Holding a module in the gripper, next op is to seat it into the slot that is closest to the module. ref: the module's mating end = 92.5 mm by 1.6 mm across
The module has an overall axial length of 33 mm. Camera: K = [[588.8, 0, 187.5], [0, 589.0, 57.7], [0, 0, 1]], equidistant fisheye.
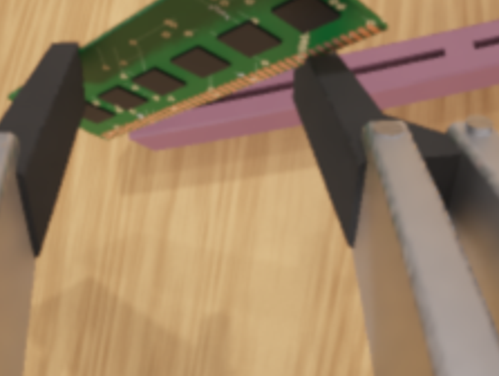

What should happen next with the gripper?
Tilt the module's back end 26.5° to the right and 10.2° toward the bottom of the picture, pivoting on its lower end. Roll it 4.2° anticlockwise, as seen from its back end. Move the module 9.1 mm to the right and 17.0 mm toward the top of the picture. Then slide it straight in.

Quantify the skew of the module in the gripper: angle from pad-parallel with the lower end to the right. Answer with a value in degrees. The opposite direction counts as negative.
47.7

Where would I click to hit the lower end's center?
(218, 95)

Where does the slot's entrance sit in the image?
(297, 83)

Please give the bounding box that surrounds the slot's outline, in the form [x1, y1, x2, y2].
[164, 48, 442, 113]

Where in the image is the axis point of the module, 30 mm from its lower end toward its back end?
(112, 42)

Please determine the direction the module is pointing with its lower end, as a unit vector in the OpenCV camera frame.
[0.75, 0.40, 0.53]

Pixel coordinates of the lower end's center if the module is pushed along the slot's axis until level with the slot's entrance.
(272, 139)

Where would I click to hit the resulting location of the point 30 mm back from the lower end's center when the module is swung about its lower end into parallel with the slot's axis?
(163, 51)

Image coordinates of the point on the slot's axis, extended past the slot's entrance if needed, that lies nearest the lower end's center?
(252, 22)
